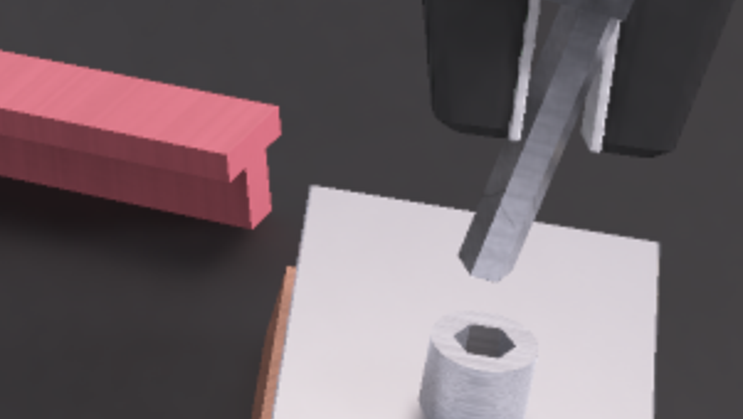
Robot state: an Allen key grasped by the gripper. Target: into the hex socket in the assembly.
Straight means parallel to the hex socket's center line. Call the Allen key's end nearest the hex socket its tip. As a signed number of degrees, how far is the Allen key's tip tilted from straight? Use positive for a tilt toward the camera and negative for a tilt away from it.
-8°
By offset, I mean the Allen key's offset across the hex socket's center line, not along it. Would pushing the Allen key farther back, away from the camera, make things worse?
No
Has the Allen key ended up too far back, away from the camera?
No
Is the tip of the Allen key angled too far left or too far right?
Too far left
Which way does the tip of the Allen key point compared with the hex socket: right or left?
Left
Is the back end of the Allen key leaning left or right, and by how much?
Right, 9°
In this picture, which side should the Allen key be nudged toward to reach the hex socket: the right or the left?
It should be nudged toward the right.
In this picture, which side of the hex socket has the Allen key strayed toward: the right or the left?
It has strayed toward the left.
